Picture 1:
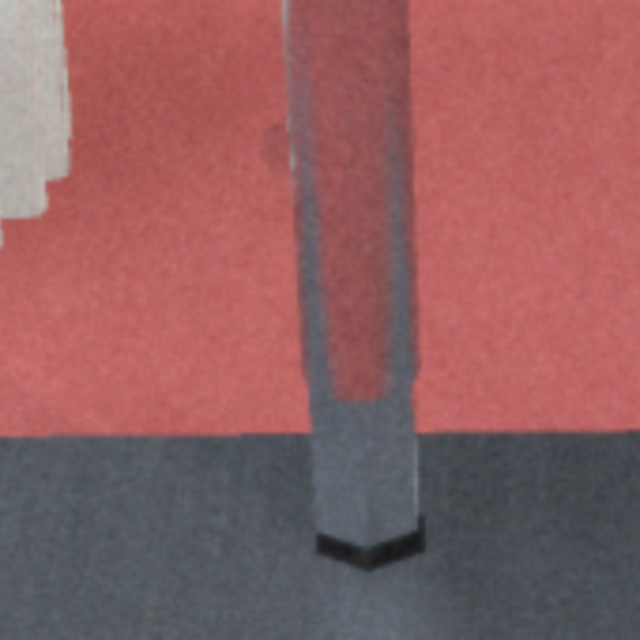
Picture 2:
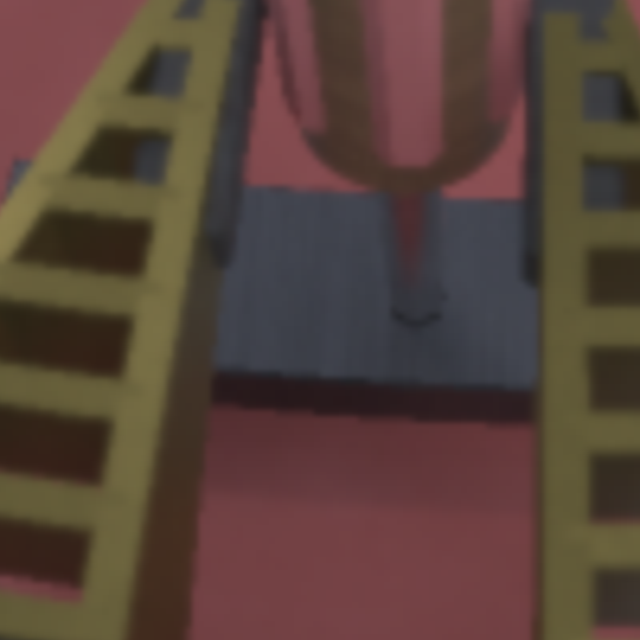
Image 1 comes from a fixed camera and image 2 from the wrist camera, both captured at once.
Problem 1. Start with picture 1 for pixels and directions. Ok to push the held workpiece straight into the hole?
Yes. It's lined up and straight, so guide it straight in.

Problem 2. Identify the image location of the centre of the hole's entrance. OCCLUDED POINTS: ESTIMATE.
[370, 534]

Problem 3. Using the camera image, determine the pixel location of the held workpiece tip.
[367, 519]

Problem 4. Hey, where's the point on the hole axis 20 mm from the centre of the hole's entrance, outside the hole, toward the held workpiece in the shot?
[357, 229]

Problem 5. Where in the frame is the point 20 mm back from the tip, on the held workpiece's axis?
[354, 210]

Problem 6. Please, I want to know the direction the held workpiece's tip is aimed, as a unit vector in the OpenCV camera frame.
[0.03, 0.86, 0.51]

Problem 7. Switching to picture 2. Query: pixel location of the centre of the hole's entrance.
[416, 302]

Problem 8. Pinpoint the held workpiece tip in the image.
[417, 298]

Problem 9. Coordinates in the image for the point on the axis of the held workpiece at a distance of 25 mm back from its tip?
[410, 204]

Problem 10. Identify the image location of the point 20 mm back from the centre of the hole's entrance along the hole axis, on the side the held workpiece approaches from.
[410, 228]

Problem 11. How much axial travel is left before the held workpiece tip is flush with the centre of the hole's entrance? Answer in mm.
1.1 mm

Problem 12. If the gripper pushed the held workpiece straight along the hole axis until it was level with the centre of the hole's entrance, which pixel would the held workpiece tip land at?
[417, 302]

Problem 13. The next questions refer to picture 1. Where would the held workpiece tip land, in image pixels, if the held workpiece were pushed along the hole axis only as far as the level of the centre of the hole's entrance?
[368, 534]
